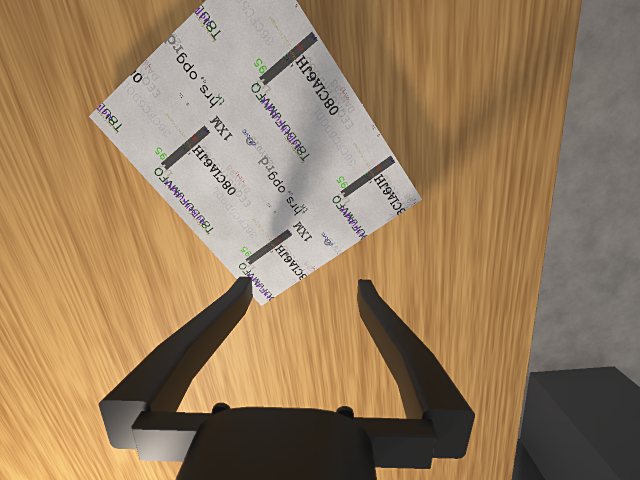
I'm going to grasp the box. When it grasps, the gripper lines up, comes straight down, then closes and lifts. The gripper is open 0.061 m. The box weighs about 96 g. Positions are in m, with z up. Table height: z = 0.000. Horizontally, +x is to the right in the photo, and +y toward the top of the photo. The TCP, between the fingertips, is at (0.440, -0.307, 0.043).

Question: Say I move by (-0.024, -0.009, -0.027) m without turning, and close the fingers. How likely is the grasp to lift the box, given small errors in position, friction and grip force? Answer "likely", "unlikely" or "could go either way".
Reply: unlikely

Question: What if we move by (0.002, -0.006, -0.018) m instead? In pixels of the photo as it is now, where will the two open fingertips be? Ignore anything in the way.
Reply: (261, 282) and (356, 285)

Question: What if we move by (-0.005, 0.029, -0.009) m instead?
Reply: (243, 235) and (349, 238)
